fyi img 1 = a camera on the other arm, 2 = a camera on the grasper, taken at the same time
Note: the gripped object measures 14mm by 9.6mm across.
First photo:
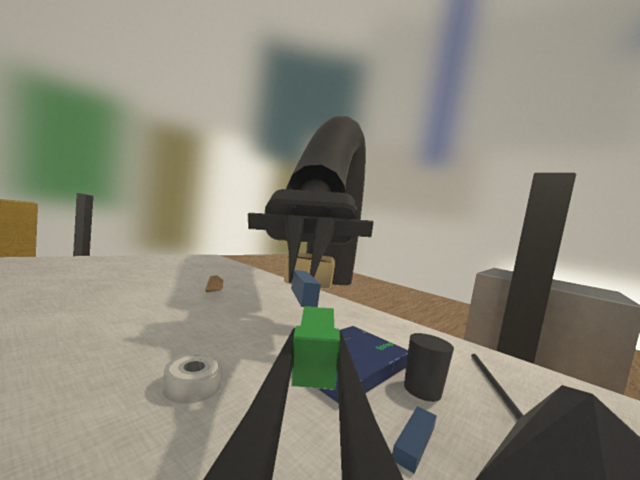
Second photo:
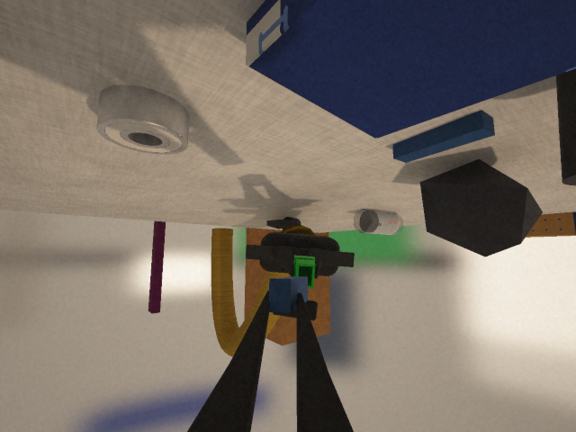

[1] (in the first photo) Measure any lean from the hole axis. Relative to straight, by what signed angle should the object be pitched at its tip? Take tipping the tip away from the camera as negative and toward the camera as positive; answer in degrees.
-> -11°
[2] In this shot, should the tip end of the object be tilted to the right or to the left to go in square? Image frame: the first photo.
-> It should be tilted to the left.
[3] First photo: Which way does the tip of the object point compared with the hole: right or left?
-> Right
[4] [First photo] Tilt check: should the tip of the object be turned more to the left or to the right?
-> left
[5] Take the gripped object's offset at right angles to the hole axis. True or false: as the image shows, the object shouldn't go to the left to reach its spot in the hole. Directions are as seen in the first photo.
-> True
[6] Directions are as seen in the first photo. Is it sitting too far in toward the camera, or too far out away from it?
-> Too far in toward the camera
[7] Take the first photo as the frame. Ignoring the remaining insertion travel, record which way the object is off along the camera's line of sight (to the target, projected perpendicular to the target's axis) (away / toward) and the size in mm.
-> Toward, 0.9 mm
